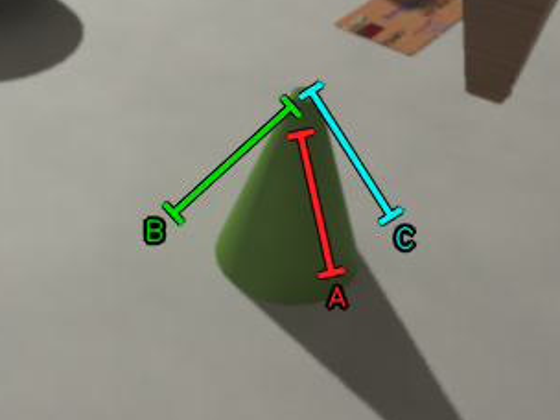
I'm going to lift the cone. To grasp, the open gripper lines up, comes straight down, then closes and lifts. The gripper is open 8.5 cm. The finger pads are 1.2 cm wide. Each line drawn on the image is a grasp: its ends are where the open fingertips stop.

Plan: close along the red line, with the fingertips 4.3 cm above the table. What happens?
It's held firmly, and lifts cleanly.
